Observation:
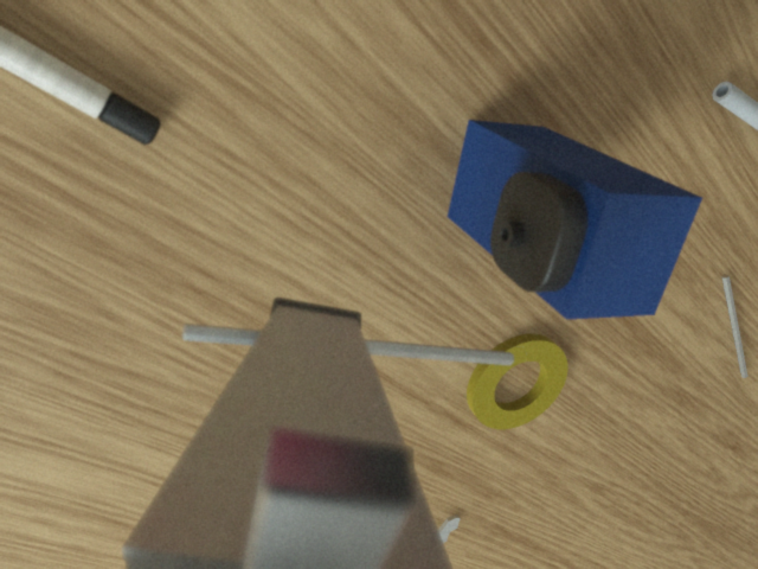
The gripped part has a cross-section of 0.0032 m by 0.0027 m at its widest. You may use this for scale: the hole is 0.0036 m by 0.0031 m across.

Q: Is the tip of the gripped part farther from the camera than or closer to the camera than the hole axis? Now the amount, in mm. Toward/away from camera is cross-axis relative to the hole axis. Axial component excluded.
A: 9.1 mm closer
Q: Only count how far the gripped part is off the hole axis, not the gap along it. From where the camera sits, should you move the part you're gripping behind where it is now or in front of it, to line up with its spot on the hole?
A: Behind
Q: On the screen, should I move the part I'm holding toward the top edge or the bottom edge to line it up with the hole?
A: top
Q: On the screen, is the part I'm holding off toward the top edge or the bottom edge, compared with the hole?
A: bottom
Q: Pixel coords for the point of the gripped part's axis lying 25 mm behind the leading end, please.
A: [419, 351]
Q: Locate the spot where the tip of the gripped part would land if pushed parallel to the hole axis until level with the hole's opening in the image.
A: [530, 357]
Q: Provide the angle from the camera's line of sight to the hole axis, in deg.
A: 56
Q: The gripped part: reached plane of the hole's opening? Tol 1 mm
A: no
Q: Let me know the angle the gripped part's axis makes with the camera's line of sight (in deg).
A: 51
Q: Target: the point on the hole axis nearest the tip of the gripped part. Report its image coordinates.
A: [485, 234]
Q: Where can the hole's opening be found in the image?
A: [504, 234]
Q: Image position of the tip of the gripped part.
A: [510, 358]
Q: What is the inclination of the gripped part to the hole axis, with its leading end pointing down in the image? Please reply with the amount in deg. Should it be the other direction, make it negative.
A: +8
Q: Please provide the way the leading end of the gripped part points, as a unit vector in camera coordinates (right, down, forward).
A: [0.89, 0.12, 0.45]
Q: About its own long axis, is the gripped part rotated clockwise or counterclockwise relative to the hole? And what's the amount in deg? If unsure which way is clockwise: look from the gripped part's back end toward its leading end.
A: Hard to tell from this view: somewhere between 48 degrees clockwise and 10 degrees clockwise. A closer look or another angle would help.
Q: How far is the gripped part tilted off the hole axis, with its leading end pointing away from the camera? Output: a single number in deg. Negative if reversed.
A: +5
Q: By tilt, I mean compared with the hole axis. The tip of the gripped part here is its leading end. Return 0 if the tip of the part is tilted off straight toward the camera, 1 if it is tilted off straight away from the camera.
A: 1
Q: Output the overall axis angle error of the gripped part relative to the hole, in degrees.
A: 9
